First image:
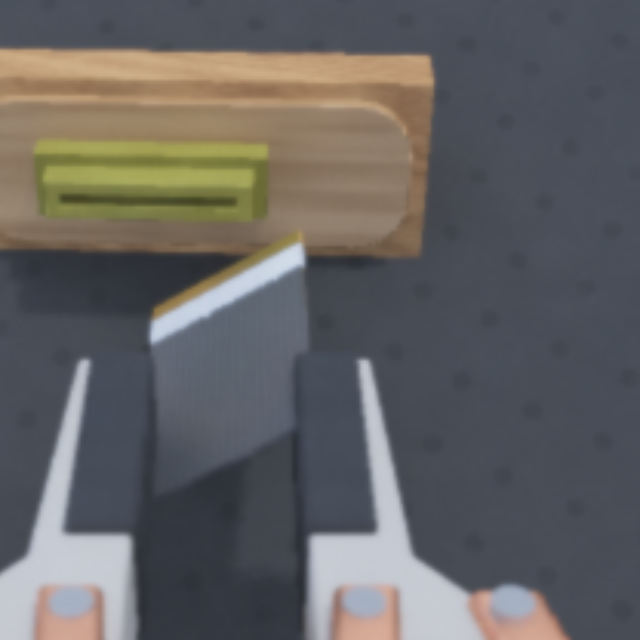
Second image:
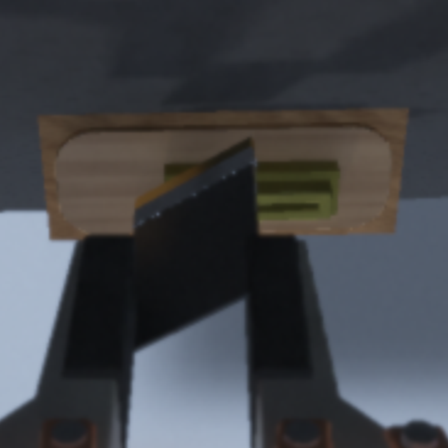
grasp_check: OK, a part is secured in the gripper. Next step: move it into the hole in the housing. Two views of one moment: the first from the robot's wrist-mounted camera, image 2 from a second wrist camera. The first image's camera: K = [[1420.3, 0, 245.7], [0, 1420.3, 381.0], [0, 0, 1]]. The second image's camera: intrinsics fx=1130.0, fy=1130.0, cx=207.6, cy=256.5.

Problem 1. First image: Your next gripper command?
Swing the part's rear end 2° left, pivoting on its tip. Turn it 32° clockwise, as seen from its rear end. Move the part 13.5 mm left and 8.7 mm closer to the camera. Then guide it straight in.

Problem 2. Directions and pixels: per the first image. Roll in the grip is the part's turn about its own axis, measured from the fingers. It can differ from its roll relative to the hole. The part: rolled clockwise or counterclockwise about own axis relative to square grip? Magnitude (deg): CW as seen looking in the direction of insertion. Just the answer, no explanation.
32° counterclockwise
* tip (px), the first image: (226, 272)
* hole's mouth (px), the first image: (148, 202)
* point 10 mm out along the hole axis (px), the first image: (141, 234)
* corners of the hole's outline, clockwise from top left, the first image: (59, 195), (236, 199), (236, 208), (60, 205)
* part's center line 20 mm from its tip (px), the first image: (225, 343)
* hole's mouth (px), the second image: (253, 208)
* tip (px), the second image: (193, 170)
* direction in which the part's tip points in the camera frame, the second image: [0.00, -0.57, 0.82]
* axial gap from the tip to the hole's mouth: 2.6 mm
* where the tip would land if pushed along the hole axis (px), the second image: (193, 163)
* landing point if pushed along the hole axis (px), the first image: (227, 264)

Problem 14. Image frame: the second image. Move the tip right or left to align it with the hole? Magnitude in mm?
11.0 mm right
